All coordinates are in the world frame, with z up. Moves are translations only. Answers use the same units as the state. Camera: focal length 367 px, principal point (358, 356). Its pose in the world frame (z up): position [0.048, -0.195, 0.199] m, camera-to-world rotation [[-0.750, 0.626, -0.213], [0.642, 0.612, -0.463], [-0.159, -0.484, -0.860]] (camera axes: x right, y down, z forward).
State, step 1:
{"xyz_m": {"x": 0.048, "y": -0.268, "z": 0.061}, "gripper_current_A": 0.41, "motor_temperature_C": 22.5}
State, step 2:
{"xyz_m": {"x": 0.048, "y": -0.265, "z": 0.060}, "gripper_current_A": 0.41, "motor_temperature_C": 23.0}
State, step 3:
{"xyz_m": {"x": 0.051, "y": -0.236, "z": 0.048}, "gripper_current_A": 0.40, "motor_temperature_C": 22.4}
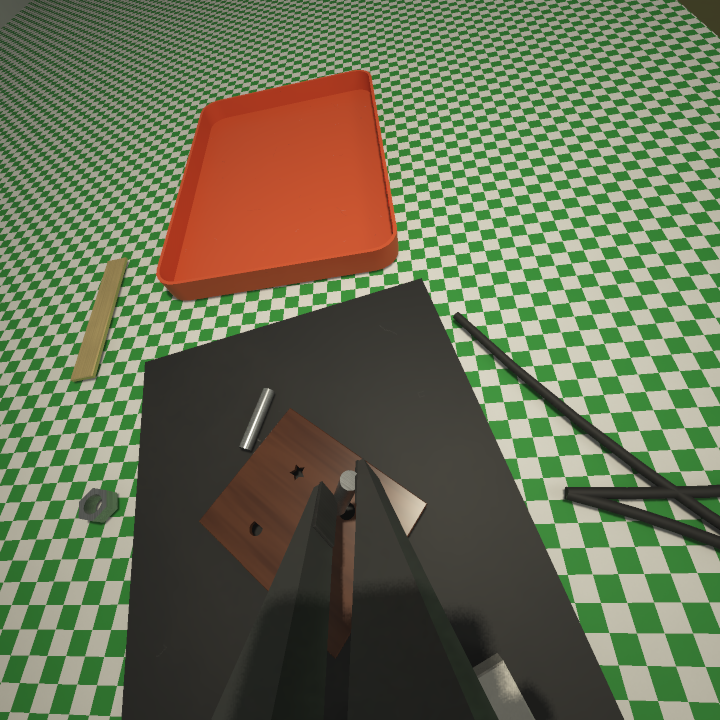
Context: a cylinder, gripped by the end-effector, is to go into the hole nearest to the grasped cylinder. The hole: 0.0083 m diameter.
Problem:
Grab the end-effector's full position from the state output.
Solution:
{"x": 0.051, "y": -0.236, "z": 0.048}
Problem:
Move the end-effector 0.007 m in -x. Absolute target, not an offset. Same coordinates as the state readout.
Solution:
{"x": 0.044, "y": -0.236, "z": 0.048}
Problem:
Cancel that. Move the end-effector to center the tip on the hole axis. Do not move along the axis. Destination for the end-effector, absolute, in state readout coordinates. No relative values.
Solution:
{"x": 0.050, "y": -0.235, "z": 0.048}
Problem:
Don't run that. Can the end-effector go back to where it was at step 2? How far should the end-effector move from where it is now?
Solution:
{"x": -0.003, "y": -0.029, "z": 0.012}
